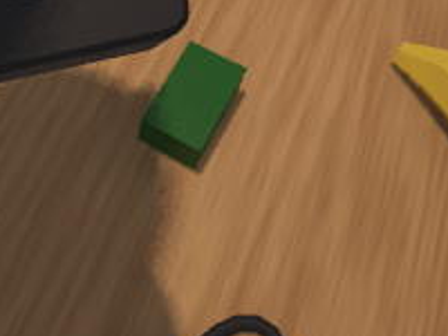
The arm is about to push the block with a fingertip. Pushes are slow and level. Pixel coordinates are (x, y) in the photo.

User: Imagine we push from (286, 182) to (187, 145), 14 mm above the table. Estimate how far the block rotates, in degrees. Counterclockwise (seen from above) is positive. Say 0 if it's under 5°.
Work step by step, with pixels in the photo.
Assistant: In the photo, it goes mostly left.
The center of mass is at (192, 103). Projected to the push's height, it's at (193, 99).
The push's line passes below the center of mass.
Pushing left, below the center of mass, turns it clockwise.
Answer: -30
